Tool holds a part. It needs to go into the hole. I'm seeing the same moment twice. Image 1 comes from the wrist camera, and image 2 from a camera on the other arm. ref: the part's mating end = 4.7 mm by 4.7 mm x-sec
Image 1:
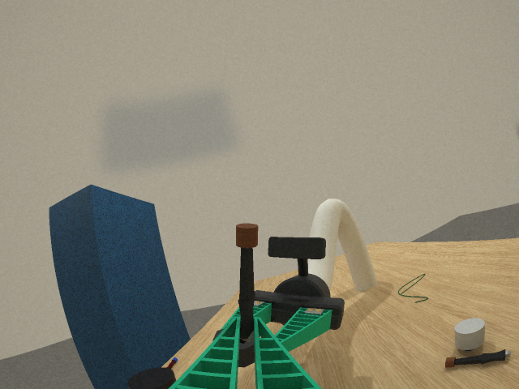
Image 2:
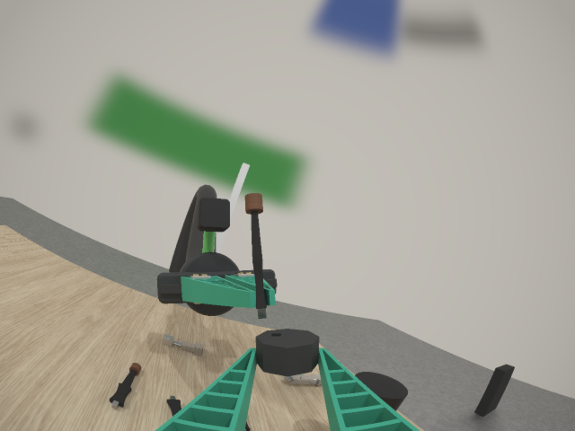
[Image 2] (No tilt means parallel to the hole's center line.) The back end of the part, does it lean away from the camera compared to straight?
Yes
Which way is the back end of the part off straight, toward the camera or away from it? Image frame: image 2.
Away from the camera, by 7°.
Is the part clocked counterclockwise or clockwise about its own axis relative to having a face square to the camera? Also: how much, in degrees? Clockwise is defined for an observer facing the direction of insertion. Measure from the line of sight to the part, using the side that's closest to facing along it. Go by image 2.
Unclear from this view: somewhere between 24 degrees clockwise and 33 degrees counterclockwise. A closer look or another angle would help.
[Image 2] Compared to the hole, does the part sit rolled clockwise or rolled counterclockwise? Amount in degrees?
Hard to tell from this view: somewhere between 26 degrees clockwise and 26 degrees counterclockwise. I'd look again from closer, or from another side.
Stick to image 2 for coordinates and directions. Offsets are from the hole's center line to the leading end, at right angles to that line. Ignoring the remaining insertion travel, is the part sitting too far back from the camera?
Yes.
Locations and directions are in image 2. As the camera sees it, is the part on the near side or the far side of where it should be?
the far side
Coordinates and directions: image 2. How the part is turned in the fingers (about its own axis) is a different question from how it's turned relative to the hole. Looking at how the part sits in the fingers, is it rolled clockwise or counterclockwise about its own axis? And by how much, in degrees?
Hard to tell from this view: somewhere between 35 degrees clockwise and 17 degrees counterclockwise. I'd look again from closer, or from another side.
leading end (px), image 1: (247, 339)
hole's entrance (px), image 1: (242, 341)
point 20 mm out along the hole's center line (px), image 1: (240, 316)
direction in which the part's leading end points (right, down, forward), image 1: [-0.02, 1.00, 0.09]
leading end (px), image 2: (262, 318)
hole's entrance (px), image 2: (276, 334)
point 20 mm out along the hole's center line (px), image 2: (276, 299)
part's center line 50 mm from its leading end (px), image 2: (255, 233)
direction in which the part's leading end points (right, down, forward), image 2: [0.10, 0.95, -0.29]
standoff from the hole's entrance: 8.0 mm
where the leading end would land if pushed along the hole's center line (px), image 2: (262, 331)
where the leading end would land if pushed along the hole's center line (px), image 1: (247, 348)
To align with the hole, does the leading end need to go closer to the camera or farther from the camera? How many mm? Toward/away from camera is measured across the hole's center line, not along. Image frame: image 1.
farther, 9.9 mm
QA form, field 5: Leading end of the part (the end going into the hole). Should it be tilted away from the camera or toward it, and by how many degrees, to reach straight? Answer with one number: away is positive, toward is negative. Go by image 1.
-9°
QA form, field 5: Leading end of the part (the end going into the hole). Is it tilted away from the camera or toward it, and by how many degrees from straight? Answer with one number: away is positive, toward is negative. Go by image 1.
9°
